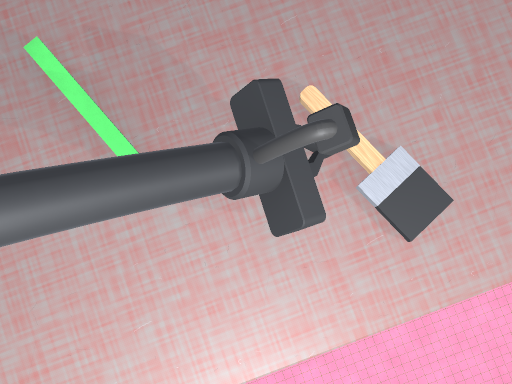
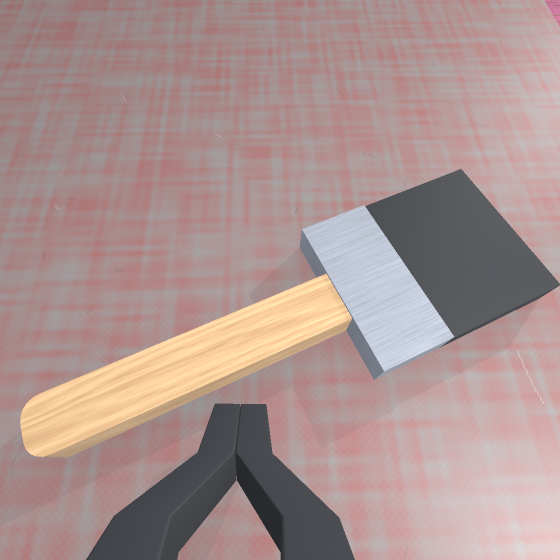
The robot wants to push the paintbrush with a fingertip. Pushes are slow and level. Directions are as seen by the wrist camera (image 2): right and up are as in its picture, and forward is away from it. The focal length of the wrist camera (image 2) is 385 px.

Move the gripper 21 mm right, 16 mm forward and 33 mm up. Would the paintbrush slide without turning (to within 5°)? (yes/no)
no

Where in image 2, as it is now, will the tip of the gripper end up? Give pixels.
(306, 306)
